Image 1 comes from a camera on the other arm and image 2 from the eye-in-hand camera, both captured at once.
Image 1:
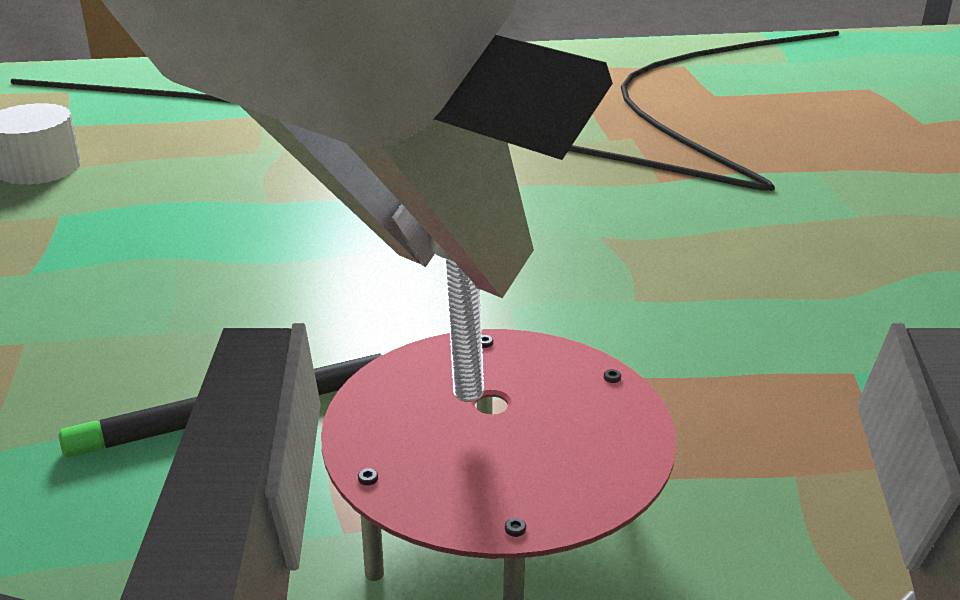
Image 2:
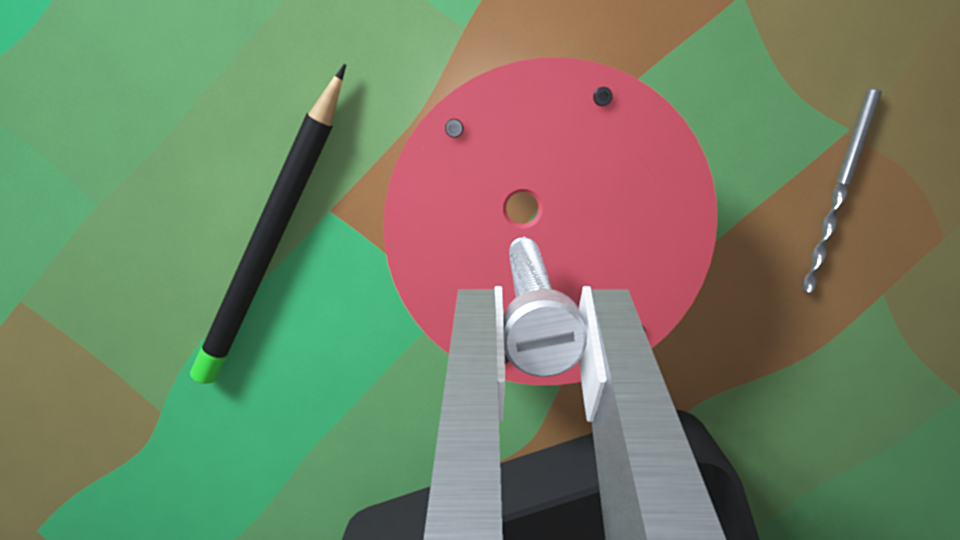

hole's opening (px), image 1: (491, 401)
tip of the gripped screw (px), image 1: (468, 392)
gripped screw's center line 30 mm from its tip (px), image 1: (464, 299)
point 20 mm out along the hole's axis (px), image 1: (492, 340)
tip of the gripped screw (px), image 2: (523, 251)
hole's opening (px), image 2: (522, 208)
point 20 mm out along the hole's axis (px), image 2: (527, 221)
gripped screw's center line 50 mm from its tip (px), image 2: (543, 335)
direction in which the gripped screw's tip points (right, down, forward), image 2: [0.00, -0.34, 0.94]
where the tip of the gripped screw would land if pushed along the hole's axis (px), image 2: (522, 244)
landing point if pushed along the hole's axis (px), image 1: (468, 419)

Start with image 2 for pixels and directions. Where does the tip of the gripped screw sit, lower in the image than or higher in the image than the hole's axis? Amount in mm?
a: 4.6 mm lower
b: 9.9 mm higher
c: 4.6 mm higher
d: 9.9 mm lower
d

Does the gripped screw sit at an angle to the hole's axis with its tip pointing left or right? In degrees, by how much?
left, 0.8 degrees

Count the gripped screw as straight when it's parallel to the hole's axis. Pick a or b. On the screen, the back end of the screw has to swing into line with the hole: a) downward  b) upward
b

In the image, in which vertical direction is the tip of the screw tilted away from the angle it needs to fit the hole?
Up

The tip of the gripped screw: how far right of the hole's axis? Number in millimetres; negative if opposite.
0.0

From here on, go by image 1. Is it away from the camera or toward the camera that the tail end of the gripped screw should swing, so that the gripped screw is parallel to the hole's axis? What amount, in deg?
away, 4.1 degrees
